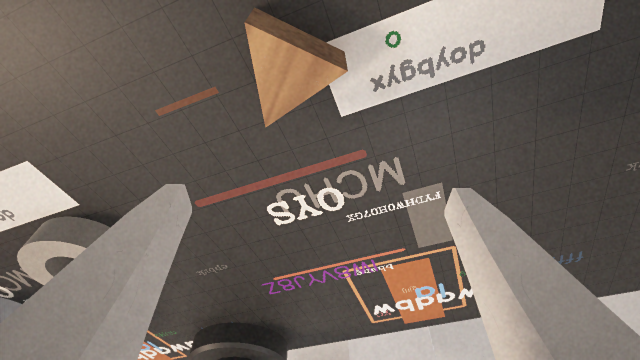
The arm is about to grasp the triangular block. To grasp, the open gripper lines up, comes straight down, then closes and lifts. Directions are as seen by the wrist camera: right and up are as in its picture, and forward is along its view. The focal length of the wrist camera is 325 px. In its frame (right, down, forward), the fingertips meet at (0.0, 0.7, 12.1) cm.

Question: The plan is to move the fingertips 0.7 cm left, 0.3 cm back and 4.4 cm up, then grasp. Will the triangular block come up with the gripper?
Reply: No
